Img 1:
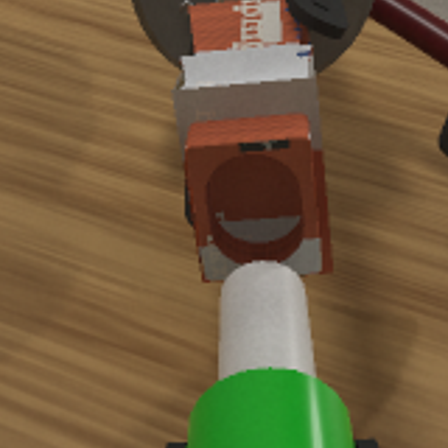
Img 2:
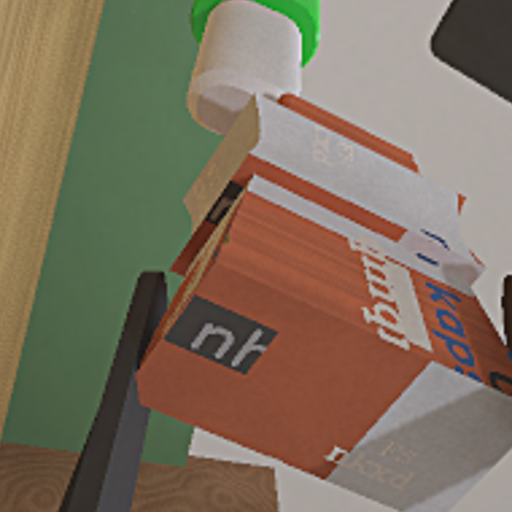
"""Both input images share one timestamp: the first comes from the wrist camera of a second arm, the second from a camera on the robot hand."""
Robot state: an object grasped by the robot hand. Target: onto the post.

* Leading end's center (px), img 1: (255, 212)
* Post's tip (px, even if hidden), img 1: (263, 304)
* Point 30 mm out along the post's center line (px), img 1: (258, 205)
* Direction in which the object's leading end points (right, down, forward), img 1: [-0.04, 0.37, -0.93]
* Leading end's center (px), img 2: (322, 165)
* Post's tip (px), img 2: (241, 116)
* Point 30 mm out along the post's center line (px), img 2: (219, 254)
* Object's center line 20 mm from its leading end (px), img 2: (326, 256)
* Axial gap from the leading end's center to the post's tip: 3 mm
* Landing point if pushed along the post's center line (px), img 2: (322, 153)
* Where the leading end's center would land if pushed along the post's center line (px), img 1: (255, 222)
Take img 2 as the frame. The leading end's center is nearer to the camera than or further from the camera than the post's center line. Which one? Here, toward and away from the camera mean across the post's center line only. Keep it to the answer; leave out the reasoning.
Further
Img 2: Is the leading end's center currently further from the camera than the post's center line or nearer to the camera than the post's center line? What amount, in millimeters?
7 mm further
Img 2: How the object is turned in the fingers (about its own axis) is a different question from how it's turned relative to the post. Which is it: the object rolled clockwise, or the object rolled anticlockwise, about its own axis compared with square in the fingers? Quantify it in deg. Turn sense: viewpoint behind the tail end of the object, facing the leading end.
32° clockwise
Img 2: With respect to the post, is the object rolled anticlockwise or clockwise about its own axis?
Clockwise
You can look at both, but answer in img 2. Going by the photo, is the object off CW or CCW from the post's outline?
It's off 4° CW.
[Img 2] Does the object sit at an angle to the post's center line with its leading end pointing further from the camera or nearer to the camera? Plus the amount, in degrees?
2° further
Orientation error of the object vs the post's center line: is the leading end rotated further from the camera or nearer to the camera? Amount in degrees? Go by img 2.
2° further
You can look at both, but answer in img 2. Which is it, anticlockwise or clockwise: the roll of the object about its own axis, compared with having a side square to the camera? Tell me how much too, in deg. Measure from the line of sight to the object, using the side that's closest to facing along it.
33° clockwise
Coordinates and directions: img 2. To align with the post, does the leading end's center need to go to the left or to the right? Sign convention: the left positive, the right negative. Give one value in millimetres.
14
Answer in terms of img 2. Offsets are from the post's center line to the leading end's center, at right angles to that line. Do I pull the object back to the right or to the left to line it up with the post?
left
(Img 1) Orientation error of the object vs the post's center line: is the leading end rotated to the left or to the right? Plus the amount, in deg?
2° left
